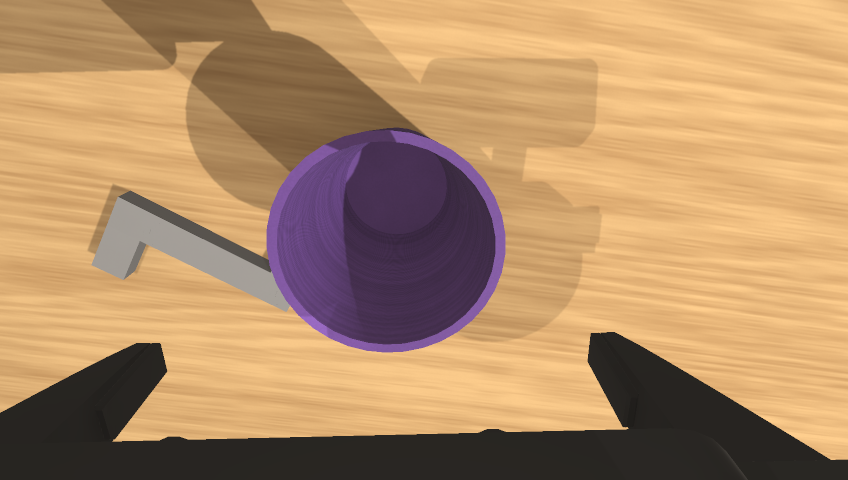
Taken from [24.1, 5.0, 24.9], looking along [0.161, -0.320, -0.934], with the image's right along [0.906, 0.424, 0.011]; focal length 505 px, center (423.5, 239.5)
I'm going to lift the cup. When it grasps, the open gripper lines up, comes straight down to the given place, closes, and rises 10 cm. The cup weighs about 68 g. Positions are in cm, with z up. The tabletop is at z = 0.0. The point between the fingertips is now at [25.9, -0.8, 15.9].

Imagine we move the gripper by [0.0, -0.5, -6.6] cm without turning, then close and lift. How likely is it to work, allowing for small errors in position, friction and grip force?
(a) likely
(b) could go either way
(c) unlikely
c

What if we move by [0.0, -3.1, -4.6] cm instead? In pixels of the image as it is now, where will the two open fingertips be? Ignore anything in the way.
[208, 348] and [489, 341]

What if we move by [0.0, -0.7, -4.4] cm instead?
[228, 289] and [528, 282]

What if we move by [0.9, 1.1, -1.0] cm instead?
[238, 304] and [633, 295]

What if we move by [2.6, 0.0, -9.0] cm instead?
[342, 245] and [571, 240]
